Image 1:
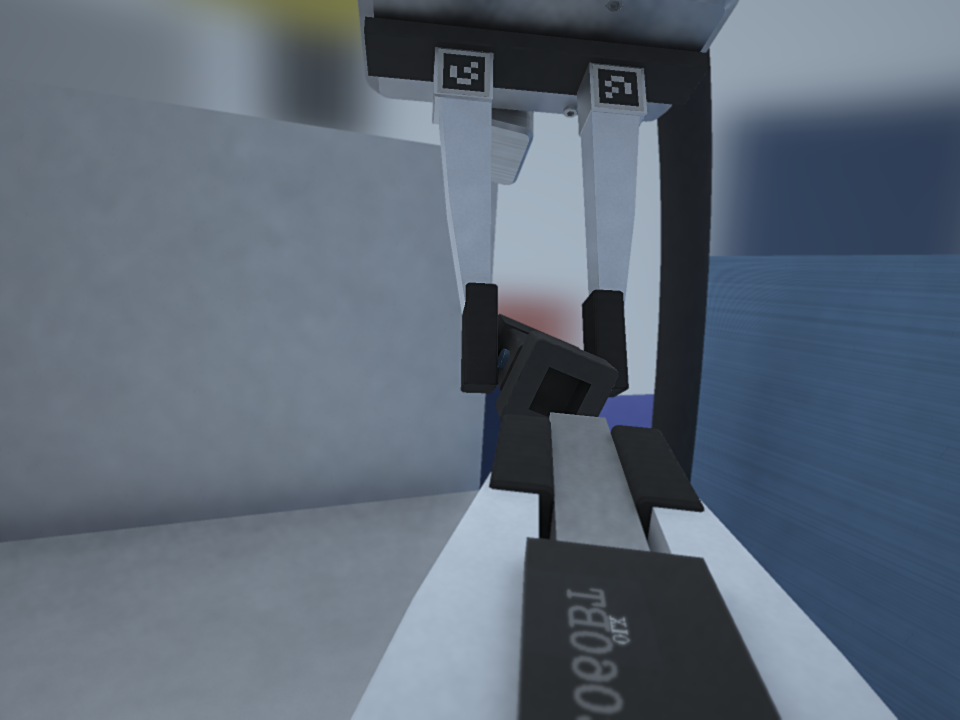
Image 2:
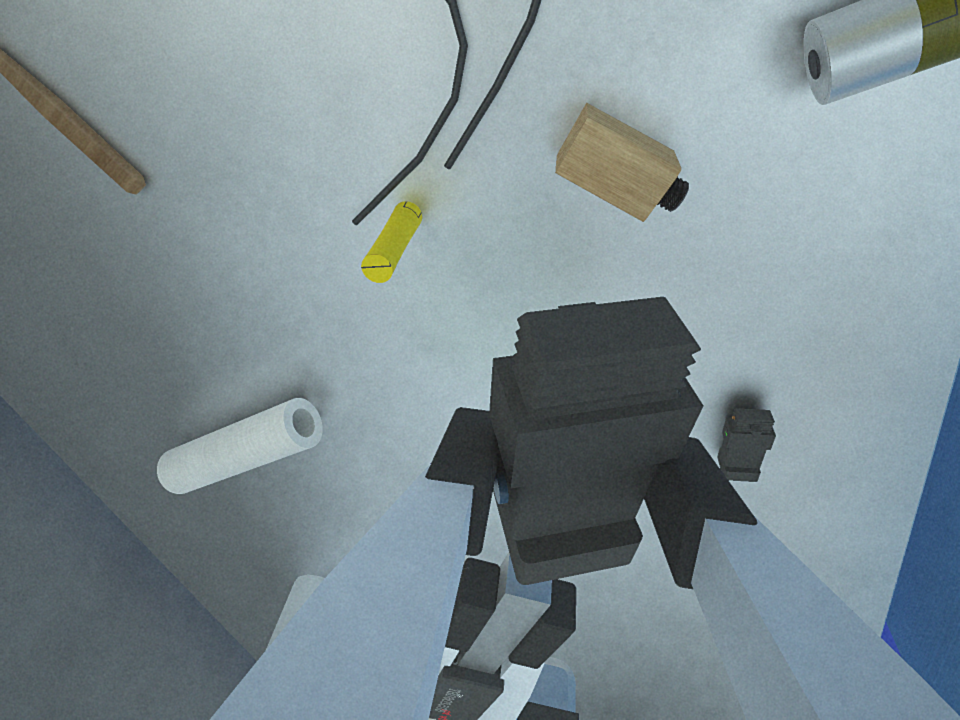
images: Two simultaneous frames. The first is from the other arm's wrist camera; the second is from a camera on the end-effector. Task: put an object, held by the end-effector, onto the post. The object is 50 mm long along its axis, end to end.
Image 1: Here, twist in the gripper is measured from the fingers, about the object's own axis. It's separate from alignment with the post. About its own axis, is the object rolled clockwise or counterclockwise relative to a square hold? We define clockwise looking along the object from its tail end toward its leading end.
counterclockwise
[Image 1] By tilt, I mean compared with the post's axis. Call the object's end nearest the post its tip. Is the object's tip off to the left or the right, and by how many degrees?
The right, 11°
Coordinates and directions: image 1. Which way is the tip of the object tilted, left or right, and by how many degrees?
Right, 11 degrees
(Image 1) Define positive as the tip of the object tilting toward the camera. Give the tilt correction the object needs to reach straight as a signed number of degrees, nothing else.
4
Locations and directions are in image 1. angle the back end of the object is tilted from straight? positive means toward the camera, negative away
+4°
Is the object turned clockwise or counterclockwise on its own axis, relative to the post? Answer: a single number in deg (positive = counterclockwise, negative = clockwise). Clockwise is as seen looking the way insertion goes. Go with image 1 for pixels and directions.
20
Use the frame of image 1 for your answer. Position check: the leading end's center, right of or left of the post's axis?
left
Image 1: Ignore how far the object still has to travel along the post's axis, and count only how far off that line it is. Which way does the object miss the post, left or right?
left
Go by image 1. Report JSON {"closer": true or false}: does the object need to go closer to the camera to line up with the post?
{"closer": false}
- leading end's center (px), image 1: (559, 396)
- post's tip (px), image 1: (574, 440)
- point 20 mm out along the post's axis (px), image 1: (569, 407)
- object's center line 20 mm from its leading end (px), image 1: (542, 371)
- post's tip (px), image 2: (529, 576)
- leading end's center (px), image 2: (558, 520)
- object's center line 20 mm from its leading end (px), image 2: (574, 460)
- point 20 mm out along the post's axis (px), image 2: (559, 533)
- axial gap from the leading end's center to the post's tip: 25.3 mm
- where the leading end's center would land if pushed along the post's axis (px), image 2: (521, 576)
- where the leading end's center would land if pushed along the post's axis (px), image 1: (564, 436)
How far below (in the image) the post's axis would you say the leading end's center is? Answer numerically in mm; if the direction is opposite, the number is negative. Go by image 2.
0.3
